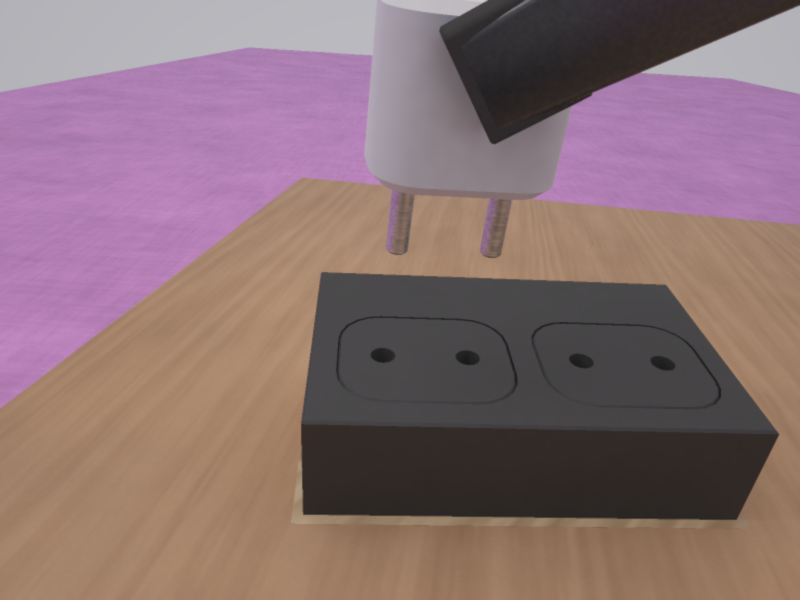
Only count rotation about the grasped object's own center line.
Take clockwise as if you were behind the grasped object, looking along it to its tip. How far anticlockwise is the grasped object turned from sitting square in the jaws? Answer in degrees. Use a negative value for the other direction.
5.4
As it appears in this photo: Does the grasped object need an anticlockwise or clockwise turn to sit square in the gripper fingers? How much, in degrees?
clockwise, 5.4°
